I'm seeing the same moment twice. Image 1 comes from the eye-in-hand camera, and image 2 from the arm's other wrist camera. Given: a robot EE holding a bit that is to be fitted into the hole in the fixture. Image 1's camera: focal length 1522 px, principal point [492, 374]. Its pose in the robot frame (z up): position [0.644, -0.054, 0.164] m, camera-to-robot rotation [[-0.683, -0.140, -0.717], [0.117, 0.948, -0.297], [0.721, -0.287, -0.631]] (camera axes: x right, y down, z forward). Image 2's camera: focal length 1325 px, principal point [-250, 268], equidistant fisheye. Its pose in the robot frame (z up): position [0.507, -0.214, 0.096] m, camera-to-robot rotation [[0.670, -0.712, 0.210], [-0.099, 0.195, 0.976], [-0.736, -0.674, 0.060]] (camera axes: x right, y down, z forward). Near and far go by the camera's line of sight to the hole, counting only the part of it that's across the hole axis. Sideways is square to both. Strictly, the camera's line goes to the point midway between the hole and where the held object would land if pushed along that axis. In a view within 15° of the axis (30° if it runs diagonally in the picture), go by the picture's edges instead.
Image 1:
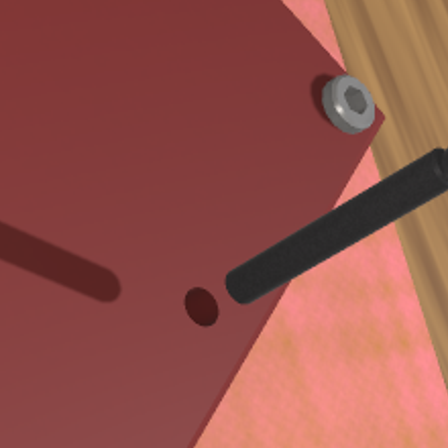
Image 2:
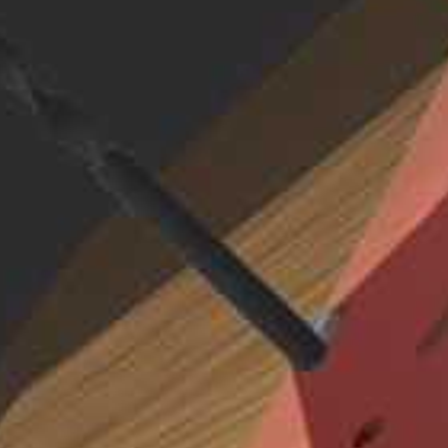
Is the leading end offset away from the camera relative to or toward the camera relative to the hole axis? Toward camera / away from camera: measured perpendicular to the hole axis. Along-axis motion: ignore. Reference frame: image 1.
toward

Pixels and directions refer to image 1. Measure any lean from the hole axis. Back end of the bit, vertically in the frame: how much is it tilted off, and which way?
2°, up

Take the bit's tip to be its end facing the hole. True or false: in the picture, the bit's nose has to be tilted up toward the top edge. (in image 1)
True

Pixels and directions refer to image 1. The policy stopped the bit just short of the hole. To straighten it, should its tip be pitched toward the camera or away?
Its tip should be pitched away from the camera.

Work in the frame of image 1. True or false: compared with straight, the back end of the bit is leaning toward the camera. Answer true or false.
false
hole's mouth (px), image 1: [201, 306]
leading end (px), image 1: [237, 288]
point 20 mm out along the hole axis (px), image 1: [335, 236]
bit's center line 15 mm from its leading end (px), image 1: [346, 224]
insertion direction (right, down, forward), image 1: [-0.72, 0.29, 0.63]
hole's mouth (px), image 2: [368, 431]
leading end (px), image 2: [315, 359]
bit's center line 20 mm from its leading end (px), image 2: [163, 212]
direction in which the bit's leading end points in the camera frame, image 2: [0.75, 0.66, 0.01]
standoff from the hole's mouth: 8.1 mm
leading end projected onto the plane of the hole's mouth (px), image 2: [372, 417]
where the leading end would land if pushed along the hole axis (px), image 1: [186, 315]

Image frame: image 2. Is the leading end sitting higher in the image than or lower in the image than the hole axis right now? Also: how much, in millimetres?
1.2 mm higher
